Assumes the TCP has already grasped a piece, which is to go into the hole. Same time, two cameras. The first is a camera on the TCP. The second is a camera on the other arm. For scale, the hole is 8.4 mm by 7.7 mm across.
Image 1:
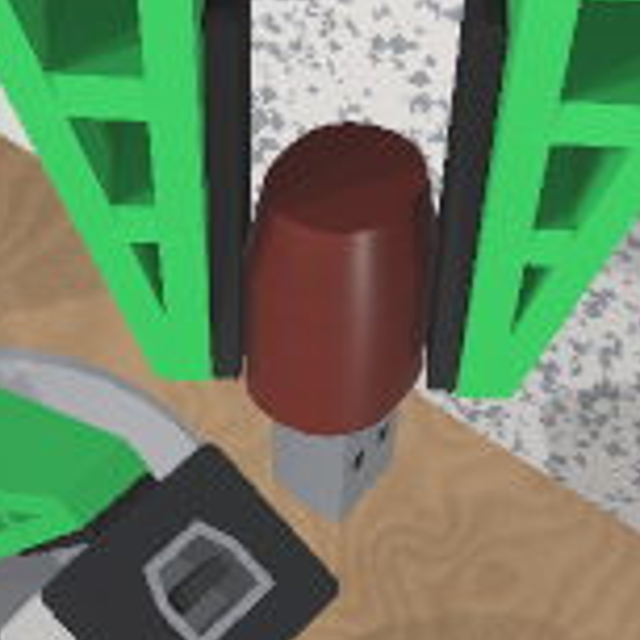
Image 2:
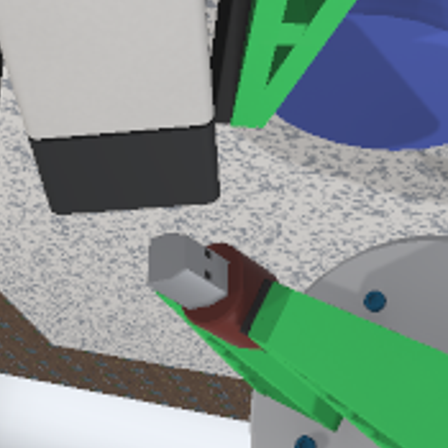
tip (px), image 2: (166, 256)
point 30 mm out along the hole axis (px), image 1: (298, 522)
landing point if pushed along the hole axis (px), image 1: (226, 543)
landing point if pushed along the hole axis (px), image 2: (143, 116)

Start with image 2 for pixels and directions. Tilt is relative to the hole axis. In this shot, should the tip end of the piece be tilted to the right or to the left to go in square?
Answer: It should be tilted to the right.
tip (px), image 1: (328, 474)
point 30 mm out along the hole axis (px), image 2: (158, 277)
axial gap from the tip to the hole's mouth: 30.9 mm
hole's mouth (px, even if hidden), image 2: (133, 143)
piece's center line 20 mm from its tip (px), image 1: (339, 292)
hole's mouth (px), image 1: (204, 581)
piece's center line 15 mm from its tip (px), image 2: (219, 288)

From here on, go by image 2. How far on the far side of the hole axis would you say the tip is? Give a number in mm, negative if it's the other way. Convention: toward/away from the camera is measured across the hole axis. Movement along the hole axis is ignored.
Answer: +4.2

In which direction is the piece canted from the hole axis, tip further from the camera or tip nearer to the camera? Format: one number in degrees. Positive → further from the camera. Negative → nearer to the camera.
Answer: -5

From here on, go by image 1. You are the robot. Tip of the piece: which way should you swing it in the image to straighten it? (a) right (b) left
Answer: b

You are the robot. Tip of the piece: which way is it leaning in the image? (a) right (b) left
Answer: a
